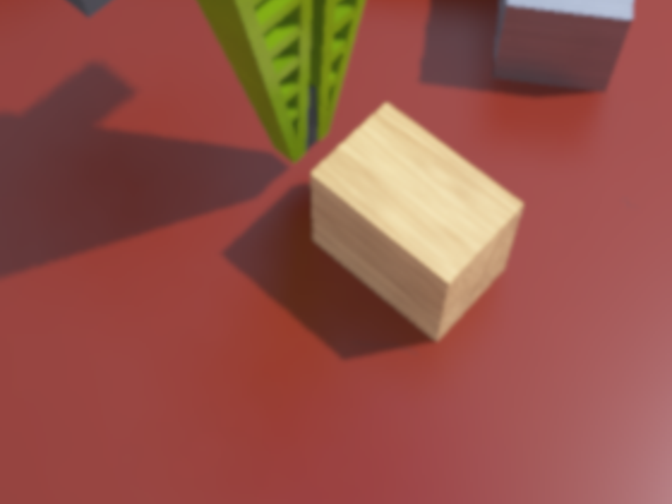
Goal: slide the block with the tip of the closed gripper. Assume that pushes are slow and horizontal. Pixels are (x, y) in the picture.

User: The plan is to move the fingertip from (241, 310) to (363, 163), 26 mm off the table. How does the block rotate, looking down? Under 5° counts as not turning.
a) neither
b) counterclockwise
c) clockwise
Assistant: c

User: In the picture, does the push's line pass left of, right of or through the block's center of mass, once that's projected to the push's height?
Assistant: Left of it
